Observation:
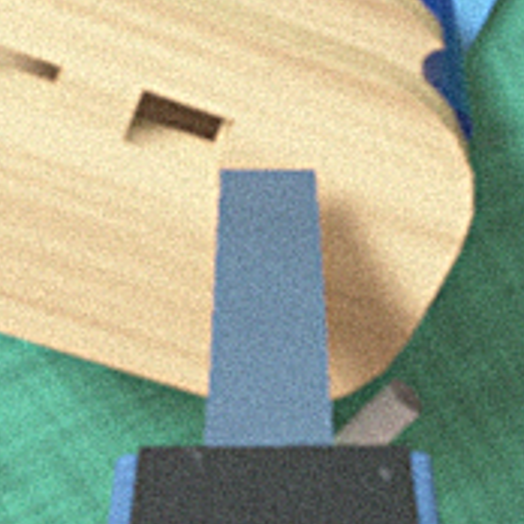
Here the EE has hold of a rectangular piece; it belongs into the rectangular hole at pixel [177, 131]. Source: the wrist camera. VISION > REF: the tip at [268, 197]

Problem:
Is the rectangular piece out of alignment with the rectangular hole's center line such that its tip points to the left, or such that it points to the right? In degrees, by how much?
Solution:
Left, 1°
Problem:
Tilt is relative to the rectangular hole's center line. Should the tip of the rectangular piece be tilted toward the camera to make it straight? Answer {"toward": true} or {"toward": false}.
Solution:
{"toward": true}
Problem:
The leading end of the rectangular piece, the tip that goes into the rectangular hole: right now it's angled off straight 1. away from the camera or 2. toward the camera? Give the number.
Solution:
1
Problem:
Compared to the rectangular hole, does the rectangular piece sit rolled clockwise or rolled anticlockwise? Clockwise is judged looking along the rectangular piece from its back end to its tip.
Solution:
Anticlockwise
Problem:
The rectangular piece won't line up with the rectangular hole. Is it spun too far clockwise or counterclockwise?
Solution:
It's spun 22° too far counterclockwise.
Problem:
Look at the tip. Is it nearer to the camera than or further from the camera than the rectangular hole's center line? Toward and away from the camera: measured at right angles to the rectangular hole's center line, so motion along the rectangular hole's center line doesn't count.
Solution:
Further
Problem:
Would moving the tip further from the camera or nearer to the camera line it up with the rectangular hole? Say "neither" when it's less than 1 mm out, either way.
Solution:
Nearer
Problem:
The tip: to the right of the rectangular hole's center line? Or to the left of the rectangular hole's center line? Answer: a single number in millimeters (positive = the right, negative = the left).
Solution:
+9.8
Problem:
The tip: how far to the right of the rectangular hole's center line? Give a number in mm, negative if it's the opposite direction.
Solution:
+9.8
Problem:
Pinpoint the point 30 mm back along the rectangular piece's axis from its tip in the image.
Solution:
[268, 367]
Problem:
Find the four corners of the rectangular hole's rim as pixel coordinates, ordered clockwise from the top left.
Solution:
[142, 88], [235, 120], [211, 172], [120, 141]
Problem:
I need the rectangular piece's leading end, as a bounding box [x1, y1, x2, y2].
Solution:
[219, 168, 316, 226]
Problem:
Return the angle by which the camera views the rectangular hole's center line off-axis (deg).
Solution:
32°
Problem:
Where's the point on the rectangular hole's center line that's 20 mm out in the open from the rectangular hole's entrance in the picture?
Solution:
[162, 243]
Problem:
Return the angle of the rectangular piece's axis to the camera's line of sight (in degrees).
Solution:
29°
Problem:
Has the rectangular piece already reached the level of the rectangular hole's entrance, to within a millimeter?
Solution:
No
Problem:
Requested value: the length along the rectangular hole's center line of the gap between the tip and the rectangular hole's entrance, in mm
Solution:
5.7 mm
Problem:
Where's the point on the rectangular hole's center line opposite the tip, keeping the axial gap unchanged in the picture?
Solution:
[173, 160]
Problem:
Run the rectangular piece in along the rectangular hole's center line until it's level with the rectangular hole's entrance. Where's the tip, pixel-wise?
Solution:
[269, 167]
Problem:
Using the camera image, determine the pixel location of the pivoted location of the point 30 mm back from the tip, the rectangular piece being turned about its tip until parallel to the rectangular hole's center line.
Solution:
[259, 390]
